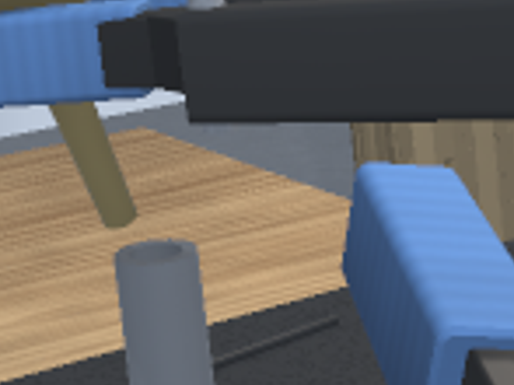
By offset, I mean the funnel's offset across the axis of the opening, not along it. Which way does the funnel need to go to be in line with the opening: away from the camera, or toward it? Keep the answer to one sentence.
It needs to go toward the camera.
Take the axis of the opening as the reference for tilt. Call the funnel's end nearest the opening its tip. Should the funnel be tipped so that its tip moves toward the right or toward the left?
Its tip should move toward the left.
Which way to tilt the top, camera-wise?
Away from the camera.
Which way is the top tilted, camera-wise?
Toward the camera.
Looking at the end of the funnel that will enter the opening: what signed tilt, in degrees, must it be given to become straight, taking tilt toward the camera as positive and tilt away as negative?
15.4°
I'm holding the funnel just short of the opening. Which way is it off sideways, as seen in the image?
Left.
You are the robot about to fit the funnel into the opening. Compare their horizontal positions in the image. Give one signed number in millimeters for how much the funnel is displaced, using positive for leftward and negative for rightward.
+5.0 mm
